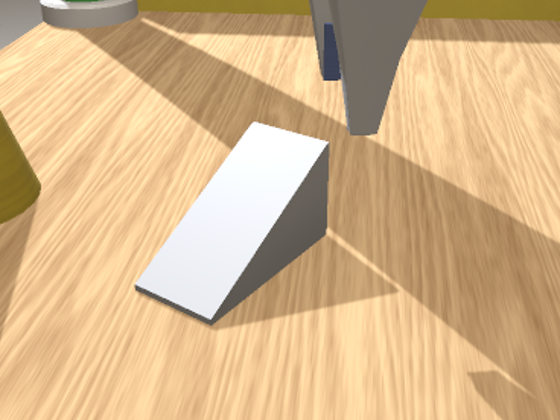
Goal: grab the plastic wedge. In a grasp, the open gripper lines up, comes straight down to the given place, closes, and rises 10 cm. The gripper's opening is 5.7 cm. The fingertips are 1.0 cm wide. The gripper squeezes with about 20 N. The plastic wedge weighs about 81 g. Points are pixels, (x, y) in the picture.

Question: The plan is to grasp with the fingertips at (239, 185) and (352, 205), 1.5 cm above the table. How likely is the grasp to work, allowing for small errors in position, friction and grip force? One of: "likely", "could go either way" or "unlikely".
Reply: likely
